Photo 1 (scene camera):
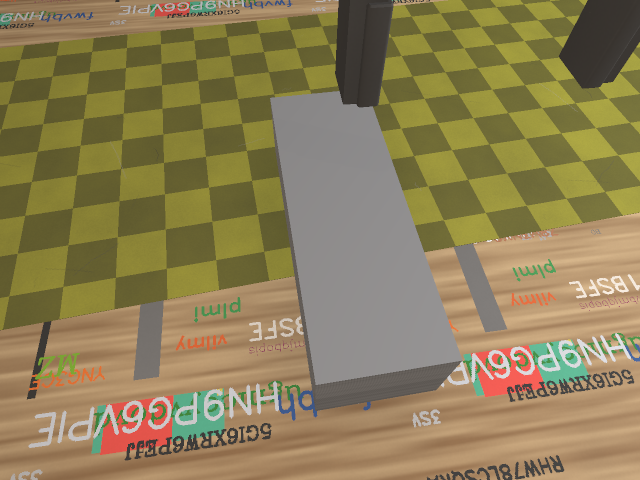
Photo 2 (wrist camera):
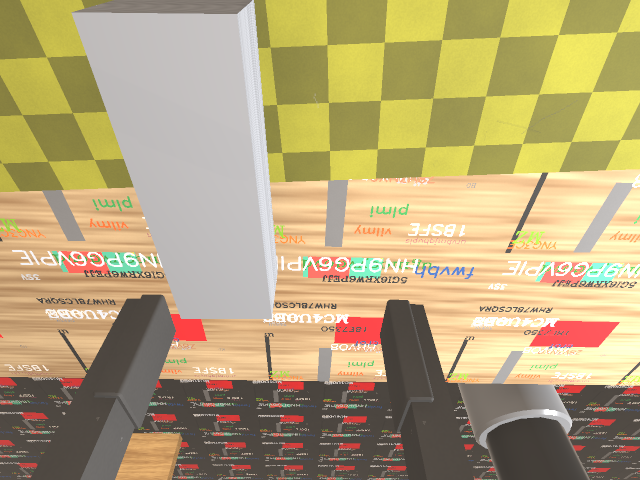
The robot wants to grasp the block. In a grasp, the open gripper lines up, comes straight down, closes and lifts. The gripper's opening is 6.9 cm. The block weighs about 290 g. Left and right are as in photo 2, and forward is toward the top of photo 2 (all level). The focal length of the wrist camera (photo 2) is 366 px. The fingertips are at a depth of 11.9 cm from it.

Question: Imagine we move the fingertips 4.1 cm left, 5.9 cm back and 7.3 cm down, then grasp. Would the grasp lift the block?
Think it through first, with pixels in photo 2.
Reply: Open fingertips: (165, 281) and (284, 283)
Their height above the table: 2.6 cm
Way in: clear.
The fingers overlap it by 1.4 cm from their tips.
Width at the pads: 5.2 cm
Once gripped, the pads press on it head-on.
Weight: about 290 g
Center of mass: (210, 187), 6.1 cm horizontally from the middle of where it's gripped
The pads can hold that.
Answer: Yes
